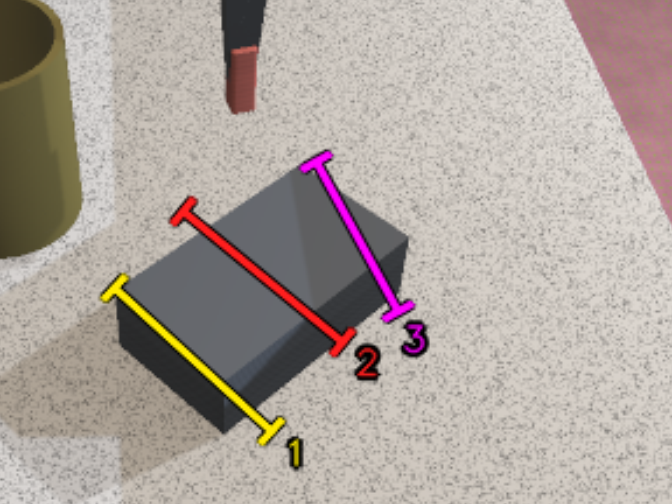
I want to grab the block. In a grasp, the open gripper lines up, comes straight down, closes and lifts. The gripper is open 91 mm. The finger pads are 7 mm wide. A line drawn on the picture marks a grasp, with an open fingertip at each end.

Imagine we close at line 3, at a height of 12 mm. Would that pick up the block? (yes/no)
no
